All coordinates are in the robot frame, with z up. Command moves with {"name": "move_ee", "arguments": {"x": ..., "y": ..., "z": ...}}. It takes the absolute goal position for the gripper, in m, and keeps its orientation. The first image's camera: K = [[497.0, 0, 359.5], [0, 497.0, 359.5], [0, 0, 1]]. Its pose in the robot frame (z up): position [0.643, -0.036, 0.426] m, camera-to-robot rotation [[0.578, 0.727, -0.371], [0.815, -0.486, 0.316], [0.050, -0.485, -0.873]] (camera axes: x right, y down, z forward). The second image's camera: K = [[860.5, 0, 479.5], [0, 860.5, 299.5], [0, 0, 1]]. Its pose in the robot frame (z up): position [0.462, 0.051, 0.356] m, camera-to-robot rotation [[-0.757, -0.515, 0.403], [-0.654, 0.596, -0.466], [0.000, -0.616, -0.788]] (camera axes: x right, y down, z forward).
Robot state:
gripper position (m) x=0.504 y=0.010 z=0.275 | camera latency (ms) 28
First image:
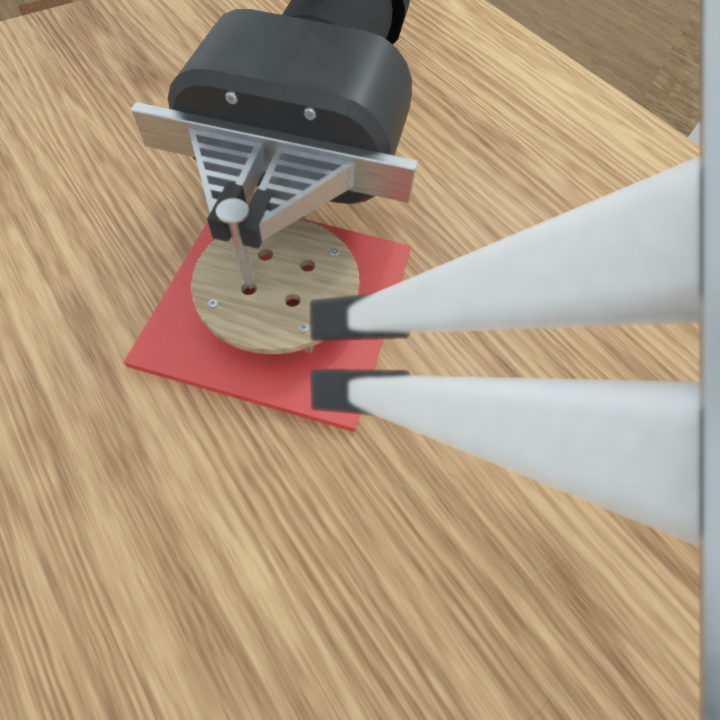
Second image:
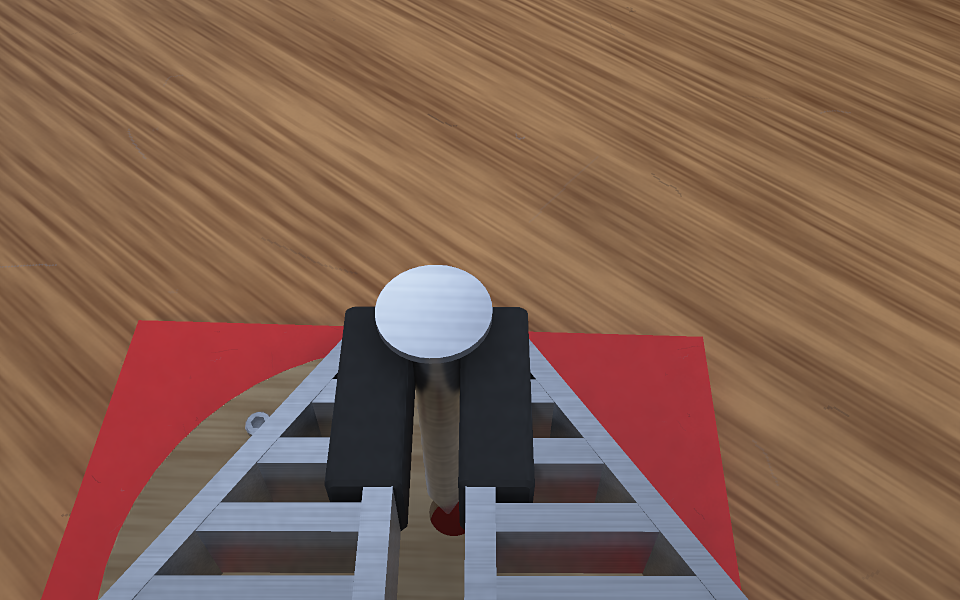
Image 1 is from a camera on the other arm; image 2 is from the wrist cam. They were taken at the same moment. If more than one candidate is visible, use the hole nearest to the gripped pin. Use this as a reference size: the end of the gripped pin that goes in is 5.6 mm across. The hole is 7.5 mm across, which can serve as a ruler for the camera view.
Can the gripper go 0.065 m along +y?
{"name": "move_ee", "arguments": {"x": 0.504, "y": 0.075, "z": 0.275}}
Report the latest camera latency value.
28 ms
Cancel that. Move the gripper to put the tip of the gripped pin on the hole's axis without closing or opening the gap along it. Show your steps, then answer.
Now at x=0.504 y=0.010 z=0.275
Move by x=-0.001 y=-0.001 z=0.000
x: 0.504 - 0.001 = 0.503
y: 0.010 - 0.001 = 0.009
z: 0.275 + 0.000 = 0.275
Answer: {"name": "move_ee", "arguments": {"x": 0.503, "y": 0.009, "z": 0.275}}
